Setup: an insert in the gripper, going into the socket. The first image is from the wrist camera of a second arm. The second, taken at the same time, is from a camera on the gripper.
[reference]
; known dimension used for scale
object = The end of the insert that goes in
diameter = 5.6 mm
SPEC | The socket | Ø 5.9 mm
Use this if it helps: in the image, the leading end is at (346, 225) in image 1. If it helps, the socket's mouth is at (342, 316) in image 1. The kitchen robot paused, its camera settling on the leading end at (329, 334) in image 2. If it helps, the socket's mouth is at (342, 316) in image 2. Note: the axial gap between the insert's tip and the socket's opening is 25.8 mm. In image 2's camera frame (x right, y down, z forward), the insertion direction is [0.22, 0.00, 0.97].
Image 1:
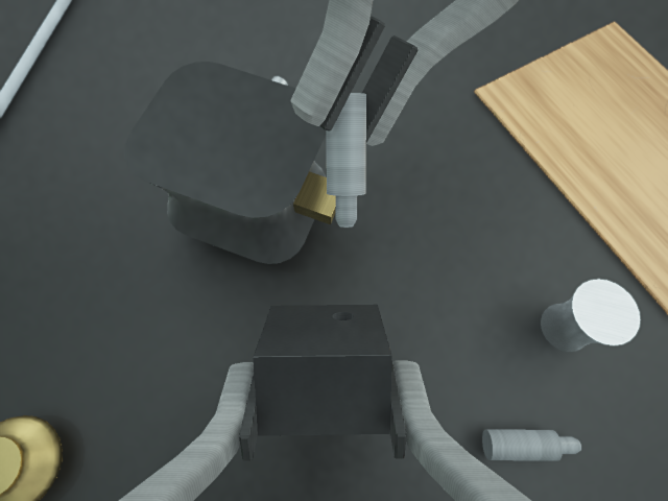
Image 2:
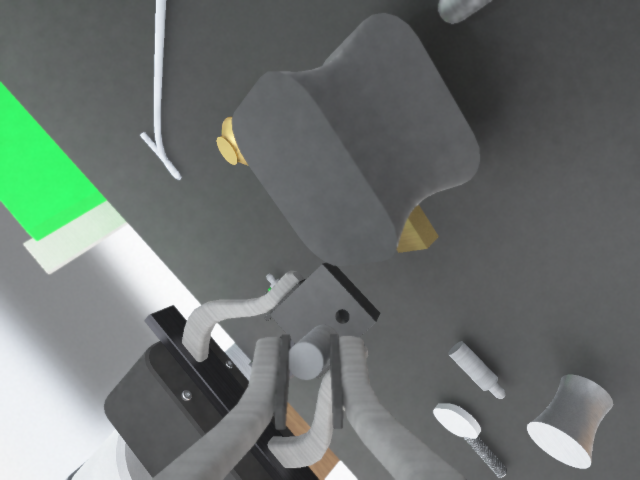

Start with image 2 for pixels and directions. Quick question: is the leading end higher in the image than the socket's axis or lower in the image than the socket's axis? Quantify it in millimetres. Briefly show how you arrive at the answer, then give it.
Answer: Leading end at (329, 334), socket at (342, 316)
Gap along the axis ≈ 25.8 mm
Pushed straight in, it lands at (342, 319)
Its miss has a component of 3.5 px toward the bottom of the picture
Scale that way ≈ 2.48 px/mm
Offset = 3.5 / 2.48 = 1.4 mm
=> lower, 1.4 mm

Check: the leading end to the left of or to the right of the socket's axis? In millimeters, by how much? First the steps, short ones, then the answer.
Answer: Leading end at (329, 334), socket at (342, 316)
Gap along the axis ≈ 25.8 mm
Pushed straight in, it lands at (342, 319)
Its miss has a component of 0.1 px left
Scale that way ≈ 2.45 px/mm
Offset = 0.1 / 2.45 = 0.0 mm
=> 0.0 mm
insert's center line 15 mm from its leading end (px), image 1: (346, 167)
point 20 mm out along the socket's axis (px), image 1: (342, 246)
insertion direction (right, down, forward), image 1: [0.01, 0.97, 0.25]
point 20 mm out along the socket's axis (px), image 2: (332, 326)
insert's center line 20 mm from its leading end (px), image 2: (315, 349)
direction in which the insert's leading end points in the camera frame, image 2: [0.22, 0.00, 0.97]
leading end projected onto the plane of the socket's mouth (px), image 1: (346, 317)
